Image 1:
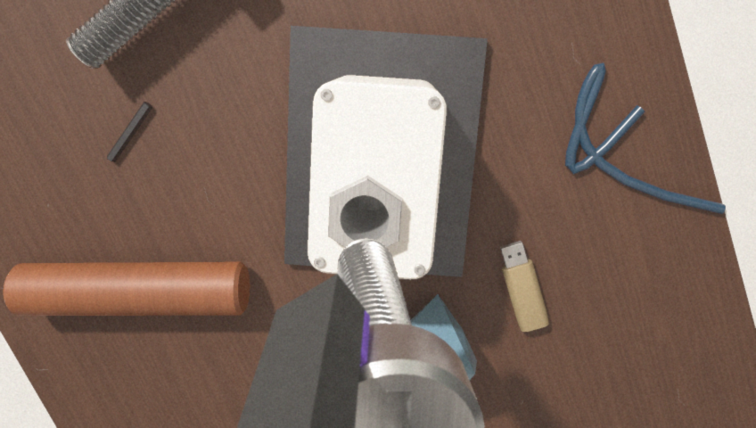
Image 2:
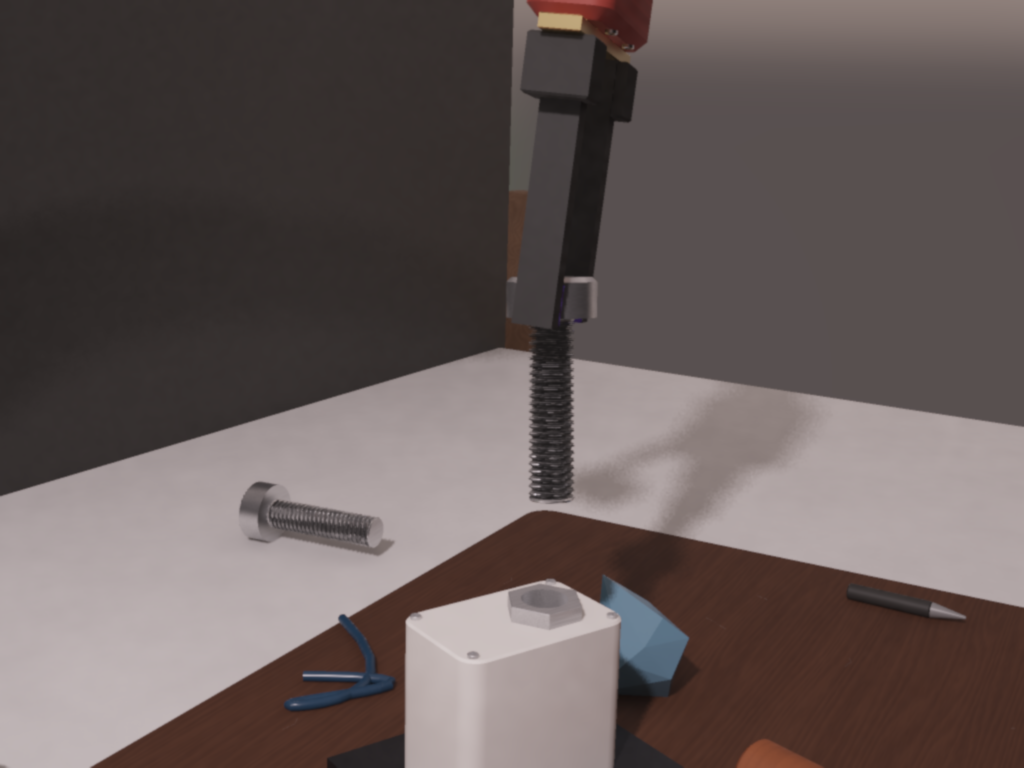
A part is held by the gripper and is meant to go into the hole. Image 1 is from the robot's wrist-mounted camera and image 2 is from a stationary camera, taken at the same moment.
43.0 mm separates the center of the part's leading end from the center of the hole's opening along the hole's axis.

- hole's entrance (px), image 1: (364, 219)
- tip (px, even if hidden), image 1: (365, 263)
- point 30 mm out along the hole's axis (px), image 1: (359, 240)
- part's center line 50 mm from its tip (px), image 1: (377, 335)
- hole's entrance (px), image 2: (544, 598)
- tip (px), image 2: (551, 499)
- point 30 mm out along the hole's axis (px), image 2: (546, 532)
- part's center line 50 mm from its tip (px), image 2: (551, 382)
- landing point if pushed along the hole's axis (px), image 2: (548, 594)
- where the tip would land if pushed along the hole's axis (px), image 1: (371, 229)

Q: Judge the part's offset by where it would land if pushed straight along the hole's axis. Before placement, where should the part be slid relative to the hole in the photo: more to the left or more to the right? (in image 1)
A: It should be slid more to the left.

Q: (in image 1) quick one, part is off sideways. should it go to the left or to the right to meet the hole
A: to the left

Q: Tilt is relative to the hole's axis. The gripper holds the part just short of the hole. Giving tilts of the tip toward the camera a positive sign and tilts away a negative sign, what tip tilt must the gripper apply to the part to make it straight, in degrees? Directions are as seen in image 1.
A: -2°

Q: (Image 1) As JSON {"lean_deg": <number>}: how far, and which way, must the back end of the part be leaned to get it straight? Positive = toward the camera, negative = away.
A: {"lean_deg": 2}

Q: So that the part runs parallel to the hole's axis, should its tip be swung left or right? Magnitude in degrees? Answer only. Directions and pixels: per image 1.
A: right, 8 deg

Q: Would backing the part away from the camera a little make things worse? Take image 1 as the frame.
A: Yes

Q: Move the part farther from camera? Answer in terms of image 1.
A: No

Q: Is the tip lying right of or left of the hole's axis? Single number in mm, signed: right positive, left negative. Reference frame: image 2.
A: 1

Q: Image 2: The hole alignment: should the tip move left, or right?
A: left
